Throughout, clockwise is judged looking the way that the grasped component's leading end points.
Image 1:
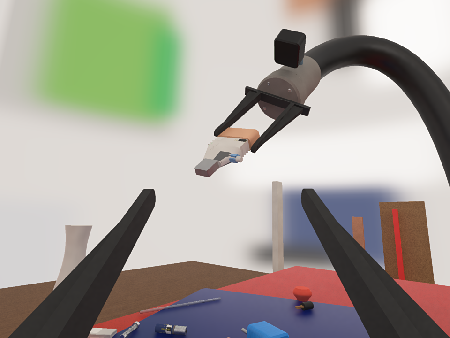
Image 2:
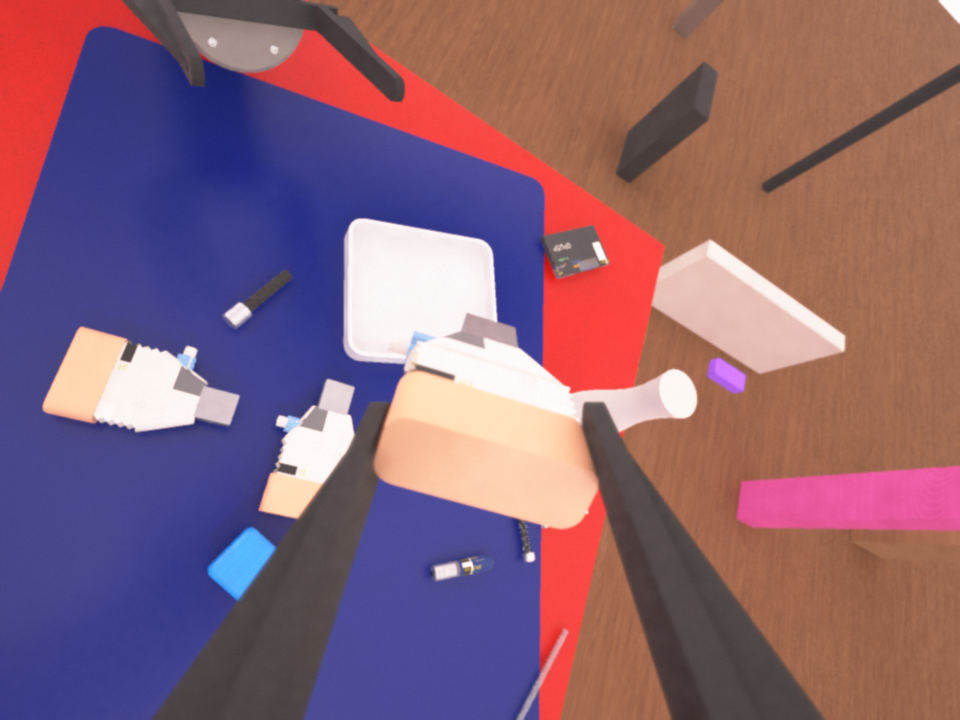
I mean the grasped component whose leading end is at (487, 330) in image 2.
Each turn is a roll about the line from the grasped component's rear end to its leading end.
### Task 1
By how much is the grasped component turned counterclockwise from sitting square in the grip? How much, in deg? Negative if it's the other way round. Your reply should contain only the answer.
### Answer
-19
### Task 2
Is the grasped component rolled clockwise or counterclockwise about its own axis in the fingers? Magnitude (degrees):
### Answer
clockwise, 19°
